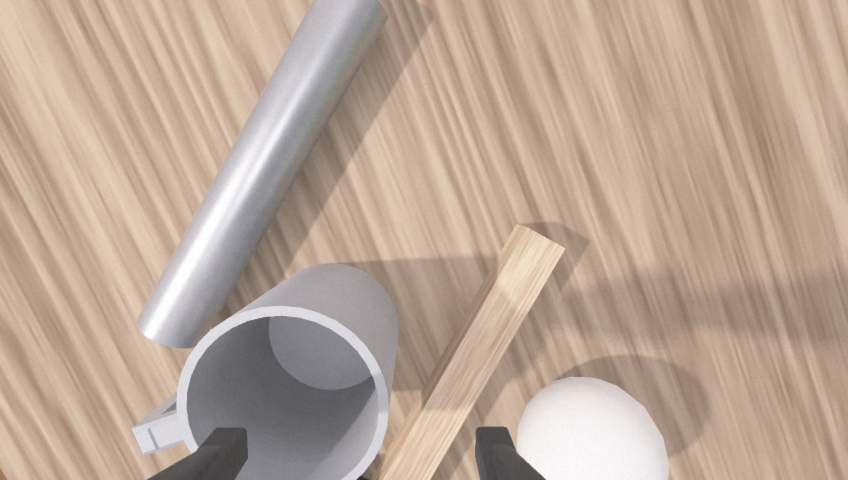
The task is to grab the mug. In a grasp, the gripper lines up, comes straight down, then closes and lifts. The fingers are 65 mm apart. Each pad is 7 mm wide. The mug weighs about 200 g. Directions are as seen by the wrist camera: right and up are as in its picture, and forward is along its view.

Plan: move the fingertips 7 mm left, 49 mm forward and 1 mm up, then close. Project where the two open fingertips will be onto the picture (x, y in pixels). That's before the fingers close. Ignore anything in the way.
(281, 381) and (442, 381)

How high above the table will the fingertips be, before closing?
63 mm

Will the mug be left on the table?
No

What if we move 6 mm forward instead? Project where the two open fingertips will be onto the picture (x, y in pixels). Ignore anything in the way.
(256, 433) and (472, 433)

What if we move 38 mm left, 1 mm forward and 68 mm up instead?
(118, 207) and (344, 209)

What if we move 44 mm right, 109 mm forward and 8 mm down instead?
(411, 360) and (529, 360)
